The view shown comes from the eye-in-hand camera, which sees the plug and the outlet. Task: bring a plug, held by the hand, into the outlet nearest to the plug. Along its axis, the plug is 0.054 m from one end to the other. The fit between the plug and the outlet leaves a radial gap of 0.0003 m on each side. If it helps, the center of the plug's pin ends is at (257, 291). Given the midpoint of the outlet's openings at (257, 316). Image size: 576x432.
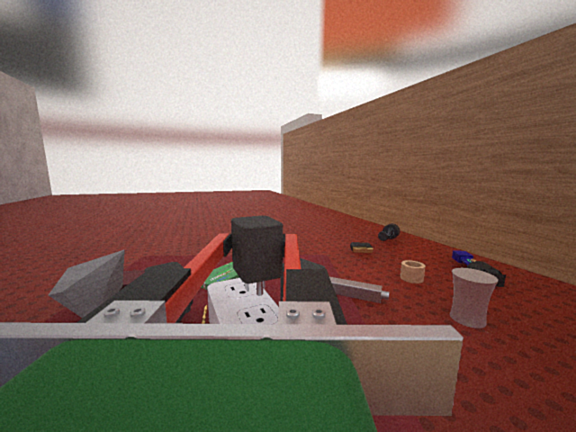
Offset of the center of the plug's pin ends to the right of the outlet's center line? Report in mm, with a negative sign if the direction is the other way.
+0.1
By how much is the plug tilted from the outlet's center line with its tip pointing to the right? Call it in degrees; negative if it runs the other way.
0
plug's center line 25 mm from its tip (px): (256, 259)
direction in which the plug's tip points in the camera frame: [-0.01, 0.98, 0.19]
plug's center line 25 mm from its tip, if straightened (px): (256, 259)
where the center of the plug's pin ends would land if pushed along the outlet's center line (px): (257, 315)
